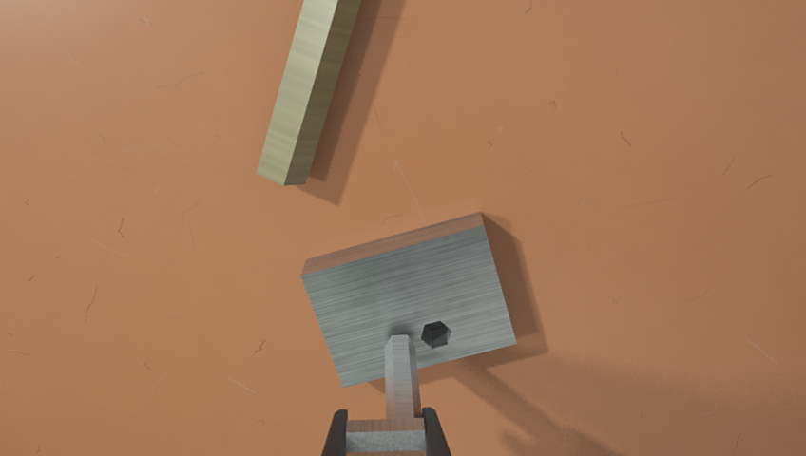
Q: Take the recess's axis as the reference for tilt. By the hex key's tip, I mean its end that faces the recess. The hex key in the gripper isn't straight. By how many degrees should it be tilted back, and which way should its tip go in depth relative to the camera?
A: 3°, tip away from the camera

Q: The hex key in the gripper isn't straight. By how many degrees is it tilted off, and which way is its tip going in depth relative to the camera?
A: 3°, tip toward the camera

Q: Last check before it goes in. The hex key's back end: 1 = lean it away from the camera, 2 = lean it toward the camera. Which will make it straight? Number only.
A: 2

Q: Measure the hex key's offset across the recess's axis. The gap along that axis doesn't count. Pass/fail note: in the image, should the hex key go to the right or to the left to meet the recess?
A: To the right

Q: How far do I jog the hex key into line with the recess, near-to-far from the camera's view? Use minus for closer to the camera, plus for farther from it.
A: -1.9 mm

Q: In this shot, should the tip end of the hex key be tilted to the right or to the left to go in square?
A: It should be tilted to the right.

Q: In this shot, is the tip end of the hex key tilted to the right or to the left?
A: It's tilted to the left.

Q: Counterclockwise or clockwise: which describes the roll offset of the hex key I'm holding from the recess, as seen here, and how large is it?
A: Clockwise, 16°.
